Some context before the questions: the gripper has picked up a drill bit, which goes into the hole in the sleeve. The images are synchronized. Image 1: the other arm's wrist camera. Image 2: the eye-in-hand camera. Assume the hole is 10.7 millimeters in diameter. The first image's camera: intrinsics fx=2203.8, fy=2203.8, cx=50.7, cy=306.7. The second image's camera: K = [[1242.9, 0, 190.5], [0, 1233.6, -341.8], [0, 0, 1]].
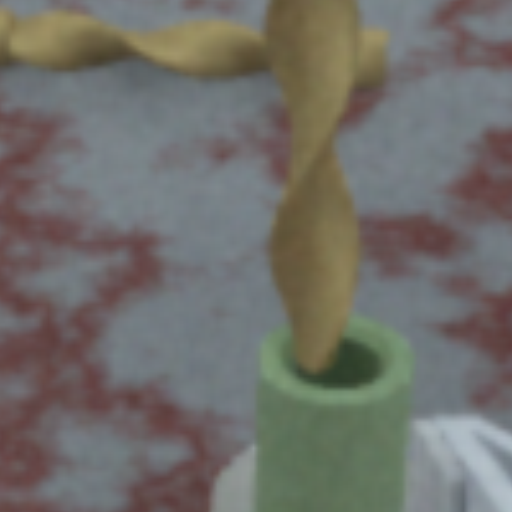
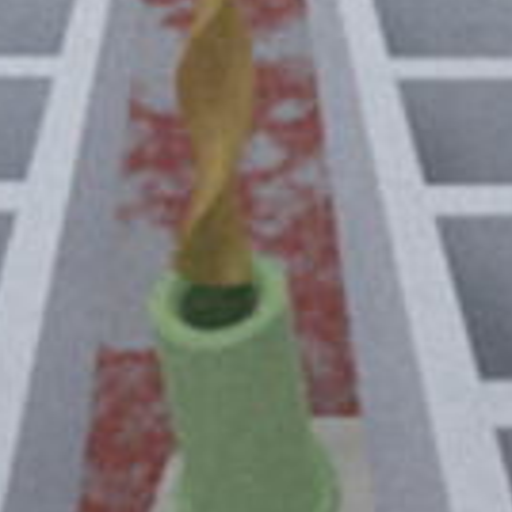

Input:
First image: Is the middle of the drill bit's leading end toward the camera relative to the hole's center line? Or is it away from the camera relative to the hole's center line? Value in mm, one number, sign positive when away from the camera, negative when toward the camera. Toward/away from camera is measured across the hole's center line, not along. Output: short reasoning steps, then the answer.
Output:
The first image: lower end at [314, 353], hole at [336, 355]
The second image: lower end at [210, 272], hole at [217, 293]
Let g be the gap along the axis, d the offset away from the first image's camera, and s the offset to the right in the first image
s ≈ -2.5 mm
In the first image it looks 0.1 mm out along the axis: 0.81 g + 0.59 d = 0.1
In the second image it looks -0.3 mm across the axis (right is positive): 0.94 d - 0.35 s = -0.3
Solving: g = 1.0 mm, d = -1.3 mm
Final answer: -1.3
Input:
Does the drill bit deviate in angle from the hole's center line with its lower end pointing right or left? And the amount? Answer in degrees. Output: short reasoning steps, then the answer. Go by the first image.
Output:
Lower end at [314, 353]
30 mm back along its center line: [312, 107]
If it were straight, that would be at [325, 128]
The difference has a component of 14.0 px left
At about 9.23 px/mm, that's 14.0 / 9.23 = 1.5 mm
Its tail end leans asin(1.5 / 30) = 3° that way, so its lower end points right
Final answer: right, 3°
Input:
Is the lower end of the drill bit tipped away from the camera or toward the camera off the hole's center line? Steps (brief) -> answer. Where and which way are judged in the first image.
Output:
If it were straight, the drill bit would be seen about 54° from end-on
It's seen about 65° from end-on
Its tail end leans 65 - 54 = 11° away from the camera, so its lower end points toward the camera
Final answer: toward
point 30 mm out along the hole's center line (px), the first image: [348, 132]
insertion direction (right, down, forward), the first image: [0.03, 0.82, 0.57]
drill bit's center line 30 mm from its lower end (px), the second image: [215, 65]
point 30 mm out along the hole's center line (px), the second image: [176, 87]
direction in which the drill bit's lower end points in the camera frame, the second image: [-0.02, 0.98, 0.19]
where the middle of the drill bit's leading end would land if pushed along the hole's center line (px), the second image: [212, 279]
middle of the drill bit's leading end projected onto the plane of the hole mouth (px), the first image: [314, 360]
